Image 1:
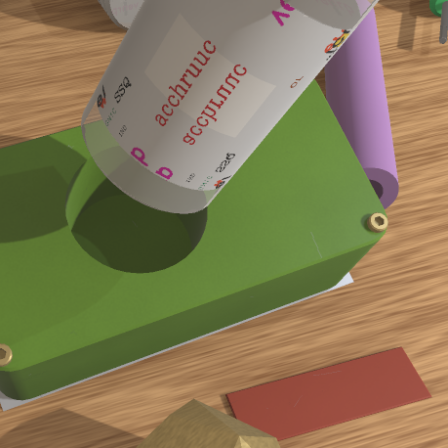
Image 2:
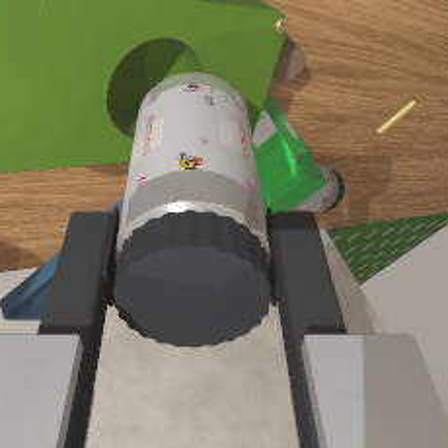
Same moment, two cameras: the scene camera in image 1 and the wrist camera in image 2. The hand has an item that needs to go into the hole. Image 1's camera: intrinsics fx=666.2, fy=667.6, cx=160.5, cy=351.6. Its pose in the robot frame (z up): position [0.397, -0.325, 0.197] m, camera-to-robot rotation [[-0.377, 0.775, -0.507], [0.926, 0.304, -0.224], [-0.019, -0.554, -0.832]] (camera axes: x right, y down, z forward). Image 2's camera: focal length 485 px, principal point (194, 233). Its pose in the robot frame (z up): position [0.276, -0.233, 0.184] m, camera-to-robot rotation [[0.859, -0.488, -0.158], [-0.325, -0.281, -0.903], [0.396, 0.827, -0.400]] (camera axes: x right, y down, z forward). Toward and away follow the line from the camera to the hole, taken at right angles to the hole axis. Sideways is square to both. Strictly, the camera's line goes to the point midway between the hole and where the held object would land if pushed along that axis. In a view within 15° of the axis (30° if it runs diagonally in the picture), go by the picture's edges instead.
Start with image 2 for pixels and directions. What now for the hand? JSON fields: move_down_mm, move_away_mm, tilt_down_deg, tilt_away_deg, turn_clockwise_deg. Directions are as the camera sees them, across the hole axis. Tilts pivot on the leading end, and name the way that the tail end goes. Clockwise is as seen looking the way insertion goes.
{"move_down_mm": 1.2, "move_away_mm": 1.0, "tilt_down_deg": -22, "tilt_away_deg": 20, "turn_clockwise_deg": 0}
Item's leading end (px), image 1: (147, 158)
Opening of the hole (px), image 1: (137, 206)
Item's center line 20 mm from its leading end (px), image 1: (187, 101)
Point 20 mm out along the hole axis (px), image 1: (142, 172)
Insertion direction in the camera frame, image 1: [-0.11, 0.28, 0.95]
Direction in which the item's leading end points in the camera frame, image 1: [-0.50, 0.50, 0.71]
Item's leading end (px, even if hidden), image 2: (193, 122)
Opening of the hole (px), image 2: (157, 92)
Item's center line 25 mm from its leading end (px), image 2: (193, 161)
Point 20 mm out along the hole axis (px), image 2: (180, 114)
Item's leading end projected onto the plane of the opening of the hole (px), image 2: (157, 89)
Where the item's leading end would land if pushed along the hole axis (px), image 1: (139, 211)
